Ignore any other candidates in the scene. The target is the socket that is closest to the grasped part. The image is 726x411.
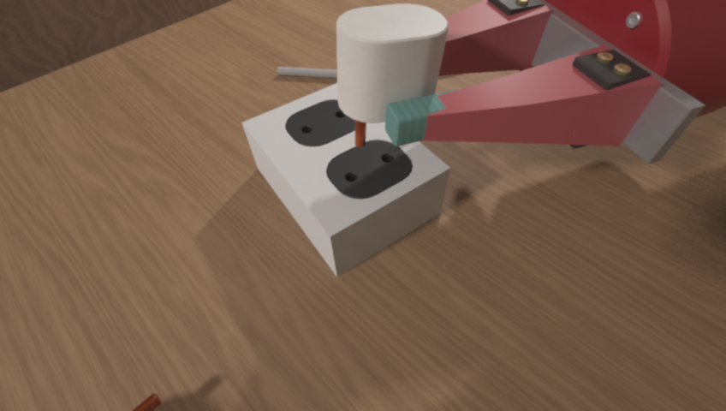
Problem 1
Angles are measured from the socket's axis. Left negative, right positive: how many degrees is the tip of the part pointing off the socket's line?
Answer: -4°

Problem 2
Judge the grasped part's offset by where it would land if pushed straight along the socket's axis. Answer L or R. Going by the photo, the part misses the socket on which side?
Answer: R

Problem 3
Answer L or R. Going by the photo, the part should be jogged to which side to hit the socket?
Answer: L

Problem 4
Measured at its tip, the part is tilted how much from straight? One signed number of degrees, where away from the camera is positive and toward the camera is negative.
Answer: -3°

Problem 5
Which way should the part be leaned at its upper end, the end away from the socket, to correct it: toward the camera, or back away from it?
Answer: Toward the camera

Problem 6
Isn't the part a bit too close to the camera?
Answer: No

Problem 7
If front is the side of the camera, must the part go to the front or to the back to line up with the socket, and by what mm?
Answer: To the front, 4 mm.

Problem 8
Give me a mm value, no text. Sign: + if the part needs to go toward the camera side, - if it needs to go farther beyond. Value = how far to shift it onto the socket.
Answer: 4

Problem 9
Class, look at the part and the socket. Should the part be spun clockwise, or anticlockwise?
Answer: anticlockwise

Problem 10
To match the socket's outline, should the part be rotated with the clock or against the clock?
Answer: against

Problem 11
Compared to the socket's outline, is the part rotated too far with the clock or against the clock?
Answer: with
